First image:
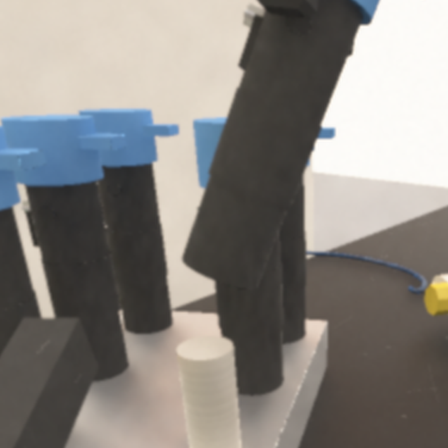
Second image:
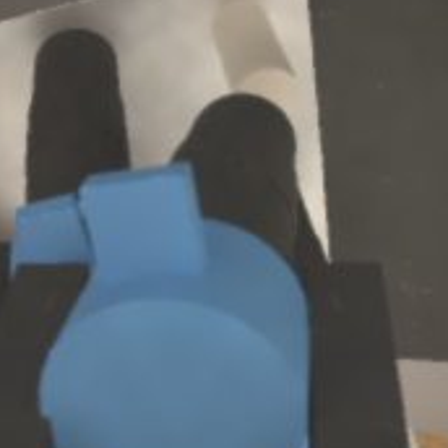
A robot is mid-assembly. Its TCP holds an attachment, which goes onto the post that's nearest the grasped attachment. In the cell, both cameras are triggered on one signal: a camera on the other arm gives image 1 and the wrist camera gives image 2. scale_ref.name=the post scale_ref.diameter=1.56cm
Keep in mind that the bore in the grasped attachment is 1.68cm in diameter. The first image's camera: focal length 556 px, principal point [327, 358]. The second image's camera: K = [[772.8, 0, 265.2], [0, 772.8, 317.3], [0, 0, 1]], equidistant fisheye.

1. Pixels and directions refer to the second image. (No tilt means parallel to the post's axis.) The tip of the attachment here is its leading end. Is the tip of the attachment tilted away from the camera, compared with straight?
Yes
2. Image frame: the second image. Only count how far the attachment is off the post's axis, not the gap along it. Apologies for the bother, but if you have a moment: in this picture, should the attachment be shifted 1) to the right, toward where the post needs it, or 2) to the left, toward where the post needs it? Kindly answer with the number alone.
1
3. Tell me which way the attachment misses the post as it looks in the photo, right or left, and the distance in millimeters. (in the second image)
Left, 8 millimeters
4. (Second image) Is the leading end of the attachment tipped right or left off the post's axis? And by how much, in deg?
8 deg right
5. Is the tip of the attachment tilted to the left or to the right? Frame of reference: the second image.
The tip is tilted to the right.
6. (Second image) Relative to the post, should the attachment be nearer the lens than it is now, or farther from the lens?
Farther
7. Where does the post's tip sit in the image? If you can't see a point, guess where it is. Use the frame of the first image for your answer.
[204, 347]
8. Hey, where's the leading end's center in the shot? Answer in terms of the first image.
[219, 273]
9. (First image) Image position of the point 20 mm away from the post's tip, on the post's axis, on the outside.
[197, 279]
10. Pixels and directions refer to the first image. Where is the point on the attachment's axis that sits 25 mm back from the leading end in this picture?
[251, 186]
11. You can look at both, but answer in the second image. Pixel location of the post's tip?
[267, 97]
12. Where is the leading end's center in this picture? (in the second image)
[242, 144]
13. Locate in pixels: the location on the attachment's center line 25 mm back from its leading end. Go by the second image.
[231, 186]
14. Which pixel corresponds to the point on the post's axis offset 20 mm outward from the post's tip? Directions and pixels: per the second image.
[287, 149]
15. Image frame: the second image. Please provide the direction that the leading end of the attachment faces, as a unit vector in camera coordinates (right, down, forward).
[0.05, -0.50, 0.87]
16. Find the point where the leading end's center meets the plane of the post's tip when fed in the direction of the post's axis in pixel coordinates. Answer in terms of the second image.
[227, 94]
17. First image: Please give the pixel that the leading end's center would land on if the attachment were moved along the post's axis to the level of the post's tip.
[225, 335]
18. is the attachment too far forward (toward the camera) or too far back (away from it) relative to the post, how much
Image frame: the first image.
too far back, 7 mm
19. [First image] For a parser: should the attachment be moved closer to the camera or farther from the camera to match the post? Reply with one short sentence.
It should be moved closer to the camera.
